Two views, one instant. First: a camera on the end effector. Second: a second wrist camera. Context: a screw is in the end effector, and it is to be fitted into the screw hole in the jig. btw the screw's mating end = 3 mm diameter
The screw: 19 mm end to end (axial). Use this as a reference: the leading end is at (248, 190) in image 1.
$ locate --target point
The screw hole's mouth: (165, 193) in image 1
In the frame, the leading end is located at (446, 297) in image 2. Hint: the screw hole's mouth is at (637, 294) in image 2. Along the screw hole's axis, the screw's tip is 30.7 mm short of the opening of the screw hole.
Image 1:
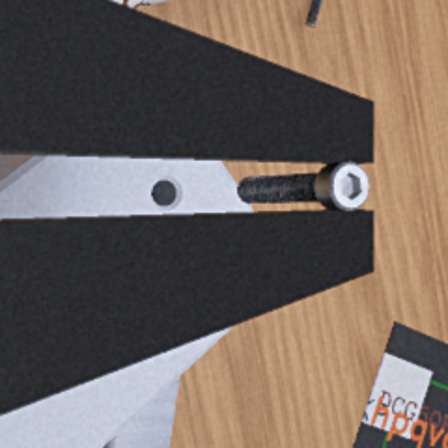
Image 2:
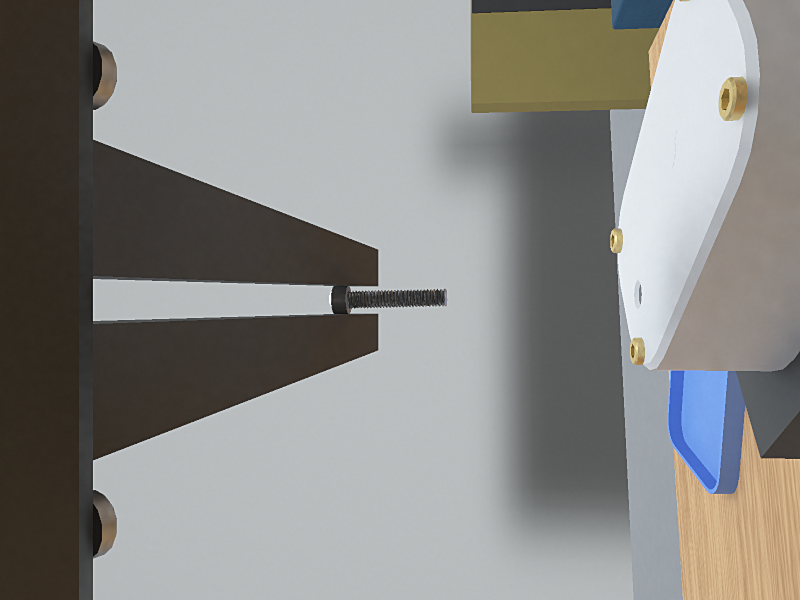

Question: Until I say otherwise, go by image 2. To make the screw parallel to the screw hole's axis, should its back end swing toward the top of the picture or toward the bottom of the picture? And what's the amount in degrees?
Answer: Up, 1.3°
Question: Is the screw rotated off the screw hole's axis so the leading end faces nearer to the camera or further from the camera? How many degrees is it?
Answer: Nearer, 3.3°
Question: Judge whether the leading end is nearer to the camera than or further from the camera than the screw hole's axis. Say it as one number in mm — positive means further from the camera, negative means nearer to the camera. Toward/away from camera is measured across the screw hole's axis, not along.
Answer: -4.0
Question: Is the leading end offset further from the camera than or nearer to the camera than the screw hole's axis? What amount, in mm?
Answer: Nearer, 4.0 mm
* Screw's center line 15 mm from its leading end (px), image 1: (328, 187)
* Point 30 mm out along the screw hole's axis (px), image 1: (278, 194)
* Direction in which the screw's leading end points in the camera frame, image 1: [-0.63, 0.02, 0.78]
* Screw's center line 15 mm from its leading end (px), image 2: (354, 299)
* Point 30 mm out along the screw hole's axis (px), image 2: (451, 294)
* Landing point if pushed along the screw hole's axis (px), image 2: (644, 297)
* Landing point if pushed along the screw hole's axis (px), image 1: (136, 189)
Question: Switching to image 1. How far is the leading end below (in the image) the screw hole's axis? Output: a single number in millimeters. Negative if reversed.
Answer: -0.4
